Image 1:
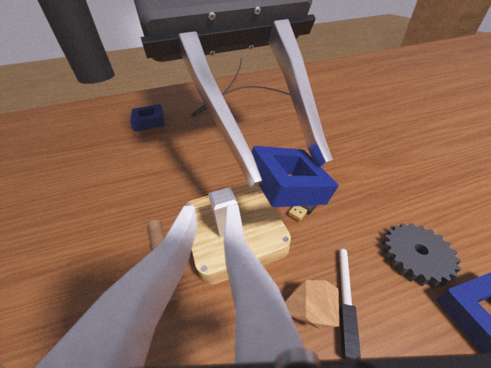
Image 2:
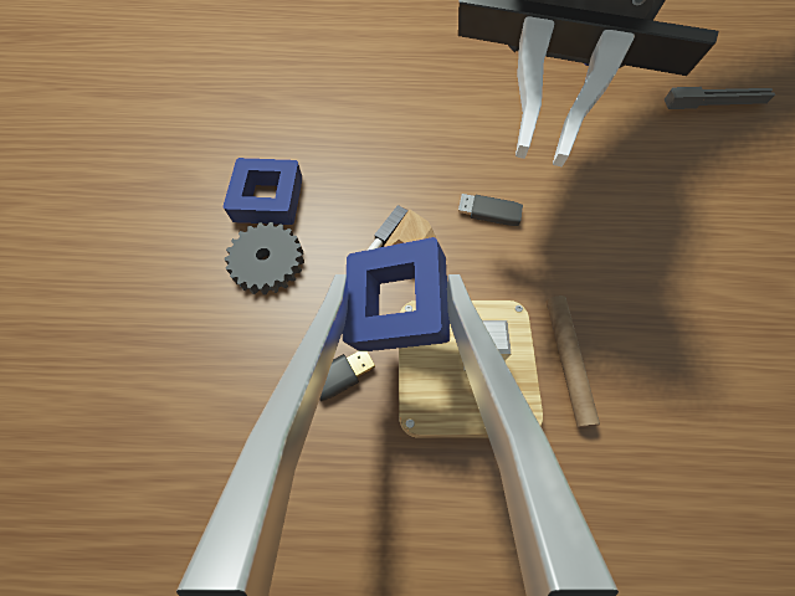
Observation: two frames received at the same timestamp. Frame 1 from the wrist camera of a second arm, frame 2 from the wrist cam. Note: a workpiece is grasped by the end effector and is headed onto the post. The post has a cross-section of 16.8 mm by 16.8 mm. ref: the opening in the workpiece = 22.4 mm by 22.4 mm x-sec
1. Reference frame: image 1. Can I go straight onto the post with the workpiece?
Not yet. Swing the workpiece's tail end 19° left and 8° toward the camera, pivoting on its bottom. Shift the workpiece 43.8 mm left. Then guide it straight on.
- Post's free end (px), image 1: [222, 196]
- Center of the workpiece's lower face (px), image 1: [285, 184]
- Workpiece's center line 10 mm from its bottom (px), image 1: [291, 172]
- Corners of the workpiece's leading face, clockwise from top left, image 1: [245, 164], [295, 166], [328, 204], [272, 207]
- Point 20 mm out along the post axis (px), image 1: [218, 174]
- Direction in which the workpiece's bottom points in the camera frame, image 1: [-0.27, 0.78, 0.57]
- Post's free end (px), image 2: [492, 335]
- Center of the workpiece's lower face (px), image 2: [402, 302]
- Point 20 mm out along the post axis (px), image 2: [502, 319]
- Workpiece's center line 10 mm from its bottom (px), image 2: [394, 294]
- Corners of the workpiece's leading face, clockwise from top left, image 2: [360, 268], [445, 253], [450, 342], [357, 352]
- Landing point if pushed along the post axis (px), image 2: [401, 309]
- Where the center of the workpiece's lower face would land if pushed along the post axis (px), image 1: [284, 192]
